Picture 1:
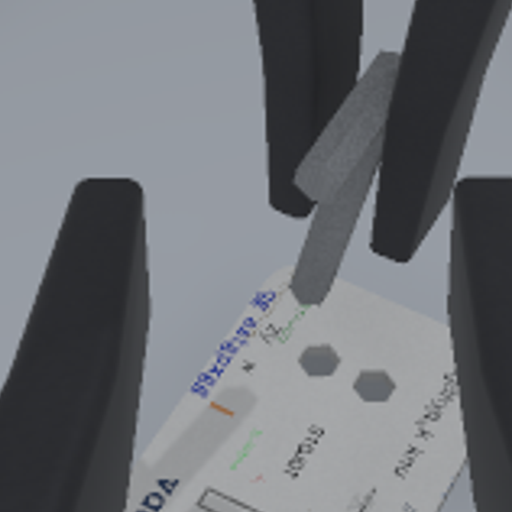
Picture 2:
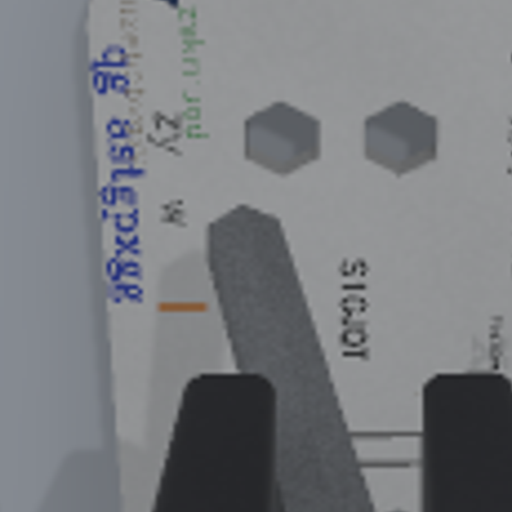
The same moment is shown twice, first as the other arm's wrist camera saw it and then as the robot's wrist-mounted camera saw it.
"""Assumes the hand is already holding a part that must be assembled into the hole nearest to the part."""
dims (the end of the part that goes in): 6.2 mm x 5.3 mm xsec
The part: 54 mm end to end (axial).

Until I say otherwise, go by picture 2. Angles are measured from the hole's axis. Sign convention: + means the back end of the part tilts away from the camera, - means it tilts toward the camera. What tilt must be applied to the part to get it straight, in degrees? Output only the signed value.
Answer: -3
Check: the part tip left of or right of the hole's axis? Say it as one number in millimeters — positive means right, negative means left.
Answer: -2.5
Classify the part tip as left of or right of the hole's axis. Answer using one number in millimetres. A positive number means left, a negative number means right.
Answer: 2.5
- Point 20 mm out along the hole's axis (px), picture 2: (275, 265)
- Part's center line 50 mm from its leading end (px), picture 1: (382, 90)
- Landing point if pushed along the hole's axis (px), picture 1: (304, 353)
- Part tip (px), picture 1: (308, 290)
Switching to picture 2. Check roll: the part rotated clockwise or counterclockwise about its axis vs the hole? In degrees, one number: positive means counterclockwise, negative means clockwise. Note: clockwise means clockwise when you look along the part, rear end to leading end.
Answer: 0
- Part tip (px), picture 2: (242, 237)
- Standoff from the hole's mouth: 15.8 mm
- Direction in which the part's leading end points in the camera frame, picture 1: [-0.19, 0.53, 0.82]
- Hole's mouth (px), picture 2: (281, 140)
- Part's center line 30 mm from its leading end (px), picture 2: (318, 490)
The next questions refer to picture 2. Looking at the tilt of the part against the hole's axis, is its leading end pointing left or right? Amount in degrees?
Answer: Left, 11°
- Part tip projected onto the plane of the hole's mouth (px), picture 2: (249, 141)
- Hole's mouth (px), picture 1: (319, 360)
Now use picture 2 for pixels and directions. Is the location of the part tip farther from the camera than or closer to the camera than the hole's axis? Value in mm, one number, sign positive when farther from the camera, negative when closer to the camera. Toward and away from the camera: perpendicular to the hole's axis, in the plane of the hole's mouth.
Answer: 0.2
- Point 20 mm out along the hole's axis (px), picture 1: (325, 278)
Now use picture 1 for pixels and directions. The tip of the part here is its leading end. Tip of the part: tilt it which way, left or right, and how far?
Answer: 9° to the right
